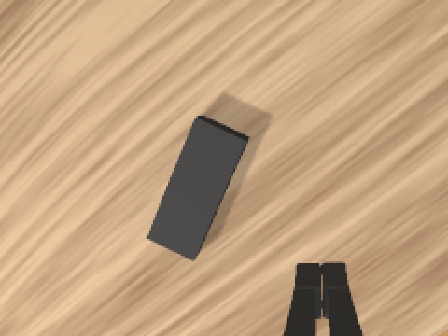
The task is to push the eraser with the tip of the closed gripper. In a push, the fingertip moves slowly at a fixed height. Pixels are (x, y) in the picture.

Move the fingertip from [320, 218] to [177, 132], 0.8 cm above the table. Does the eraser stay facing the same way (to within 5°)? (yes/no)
no
